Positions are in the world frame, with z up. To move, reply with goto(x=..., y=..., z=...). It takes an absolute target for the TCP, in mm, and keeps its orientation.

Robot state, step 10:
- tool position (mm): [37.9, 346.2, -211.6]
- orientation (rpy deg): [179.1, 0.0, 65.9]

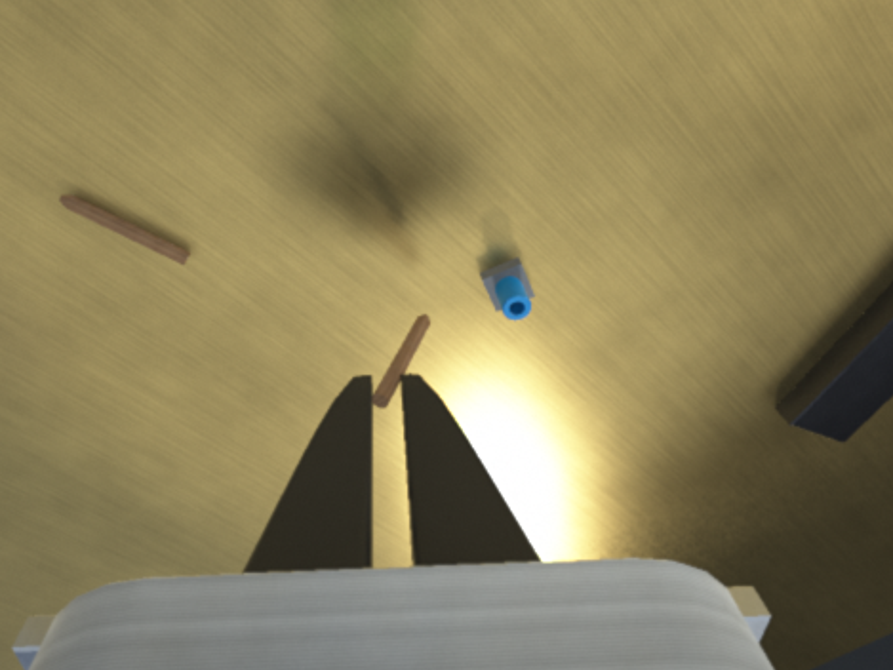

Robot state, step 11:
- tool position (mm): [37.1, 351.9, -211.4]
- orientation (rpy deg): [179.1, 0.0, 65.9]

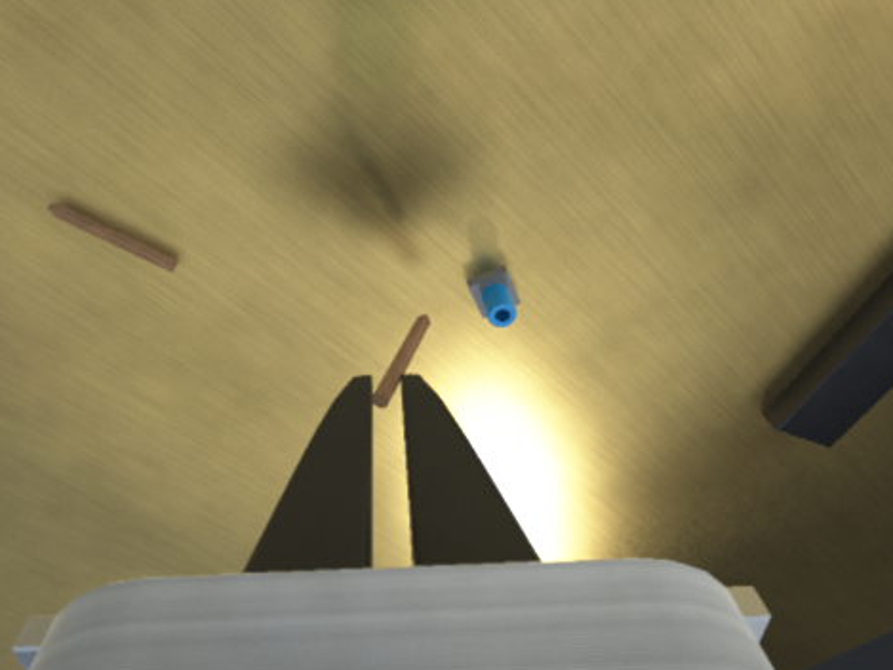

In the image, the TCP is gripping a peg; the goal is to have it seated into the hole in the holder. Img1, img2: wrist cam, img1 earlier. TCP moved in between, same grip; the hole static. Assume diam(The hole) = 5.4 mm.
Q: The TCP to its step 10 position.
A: goto(x=37.9, y=346.2, z=-211.6)
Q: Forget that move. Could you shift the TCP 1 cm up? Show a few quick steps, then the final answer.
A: Now at [37.1, 351.9, -211.4]
Move by [0.0, 0.0, 10.0]
x: 37.1 + 0.0 = 37.1
y: 351.9 + 0.0 = 351.9
z: -211.4 + 10.0 = -201.4
Final answer: goto(x=37.1, y=351.9, z=-201.4)
